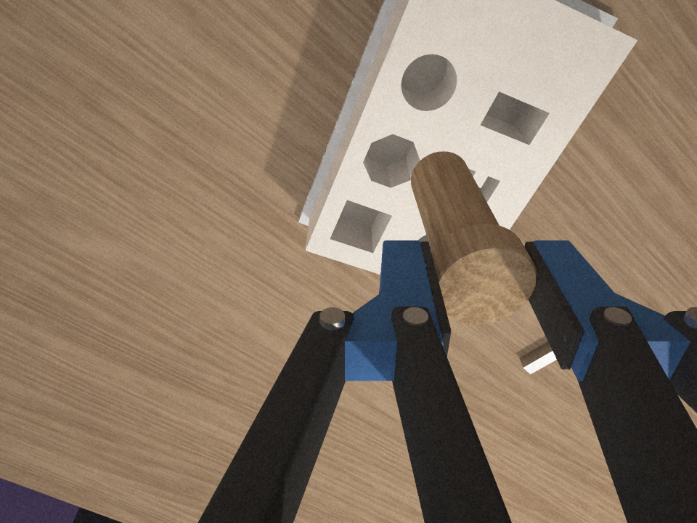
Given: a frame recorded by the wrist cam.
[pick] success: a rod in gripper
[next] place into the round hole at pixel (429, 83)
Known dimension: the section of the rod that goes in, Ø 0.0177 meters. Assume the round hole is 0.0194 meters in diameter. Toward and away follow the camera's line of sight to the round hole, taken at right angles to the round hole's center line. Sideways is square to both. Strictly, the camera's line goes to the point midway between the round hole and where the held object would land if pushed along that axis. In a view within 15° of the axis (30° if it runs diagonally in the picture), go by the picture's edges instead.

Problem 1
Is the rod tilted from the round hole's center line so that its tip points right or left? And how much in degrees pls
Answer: Left, 1°
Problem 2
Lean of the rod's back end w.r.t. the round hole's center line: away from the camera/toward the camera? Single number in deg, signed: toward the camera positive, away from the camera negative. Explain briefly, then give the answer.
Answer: If it were straight, the rod would be seen about 27° from end-on
It's seen about 30° from end-on
Its back end leans 30 - 27 = 3° away from the camera, so its tip points toward the camera
Answer: -3
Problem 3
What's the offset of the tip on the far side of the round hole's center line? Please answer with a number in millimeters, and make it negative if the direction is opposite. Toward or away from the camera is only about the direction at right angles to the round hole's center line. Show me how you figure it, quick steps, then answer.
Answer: Tip at (439, 178), round hole at (429, 83)
Gap along the axis ≈ 38.3 mm
Pushed straight in, it lands at (423, 133)
Its miss has a component of 42.4 px away from the camera
Scale that way ≈ 2.67 px/mm
Offset = 42.4 / 2.67 = 15.9 mm
Answer: 15.9
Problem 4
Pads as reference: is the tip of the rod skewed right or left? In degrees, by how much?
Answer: Left, 2°
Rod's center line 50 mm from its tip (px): (482, 281)
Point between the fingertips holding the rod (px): (473, 258)
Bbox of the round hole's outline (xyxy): [401, 54, 456, 111]
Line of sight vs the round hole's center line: 18°
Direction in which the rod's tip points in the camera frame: [-0.04, -0.59, 0.81]
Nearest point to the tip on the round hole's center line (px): (447, 120)
